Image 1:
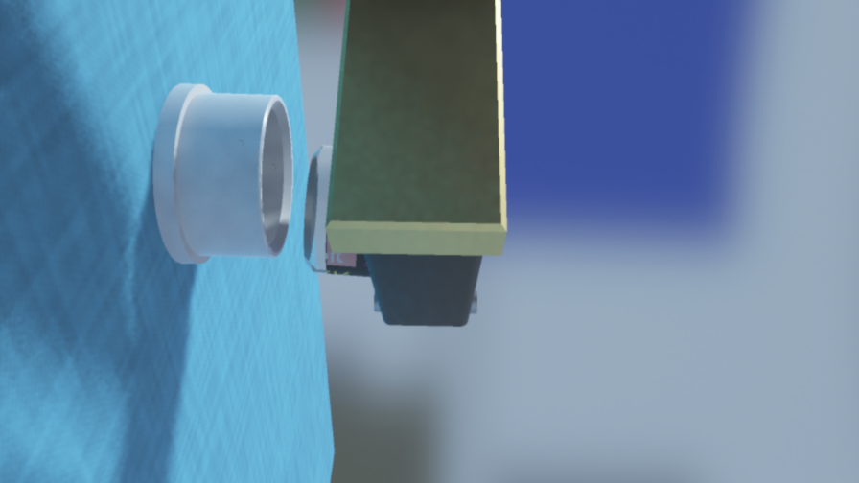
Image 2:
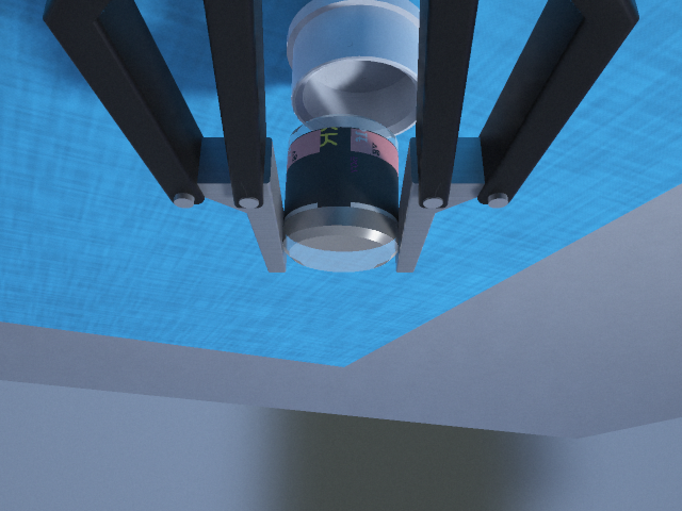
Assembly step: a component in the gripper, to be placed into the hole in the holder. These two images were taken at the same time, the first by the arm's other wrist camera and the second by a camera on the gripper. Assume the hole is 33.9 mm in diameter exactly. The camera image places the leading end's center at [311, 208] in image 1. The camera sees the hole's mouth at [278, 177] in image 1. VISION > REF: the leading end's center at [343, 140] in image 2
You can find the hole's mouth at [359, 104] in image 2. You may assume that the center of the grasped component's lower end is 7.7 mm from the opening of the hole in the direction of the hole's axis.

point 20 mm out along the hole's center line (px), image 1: [358, 179]
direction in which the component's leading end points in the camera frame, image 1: [-1.00, -0.08, -0.06]
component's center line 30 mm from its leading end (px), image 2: [340, 232]
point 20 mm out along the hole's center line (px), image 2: [360, 162]
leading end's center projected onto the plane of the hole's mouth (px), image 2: [343, 119]
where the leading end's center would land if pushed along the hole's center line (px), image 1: [281, 207]
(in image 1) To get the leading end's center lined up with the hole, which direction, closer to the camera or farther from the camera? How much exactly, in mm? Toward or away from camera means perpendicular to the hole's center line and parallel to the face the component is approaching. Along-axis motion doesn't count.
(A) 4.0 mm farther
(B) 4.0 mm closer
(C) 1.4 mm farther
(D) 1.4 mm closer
B
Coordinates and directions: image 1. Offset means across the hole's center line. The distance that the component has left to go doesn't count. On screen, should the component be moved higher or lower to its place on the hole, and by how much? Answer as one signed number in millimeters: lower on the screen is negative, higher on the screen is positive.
+7.7 mm
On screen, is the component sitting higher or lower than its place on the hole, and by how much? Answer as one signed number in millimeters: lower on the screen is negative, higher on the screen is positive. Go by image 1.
-7.7 mm
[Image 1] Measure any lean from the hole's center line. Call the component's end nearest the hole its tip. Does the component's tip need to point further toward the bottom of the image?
Yes
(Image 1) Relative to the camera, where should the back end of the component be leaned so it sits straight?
Toward the camera
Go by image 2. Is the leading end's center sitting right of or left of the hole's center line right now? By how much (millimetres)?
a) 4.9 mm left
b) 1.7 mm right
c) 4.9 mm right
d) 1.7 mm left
a
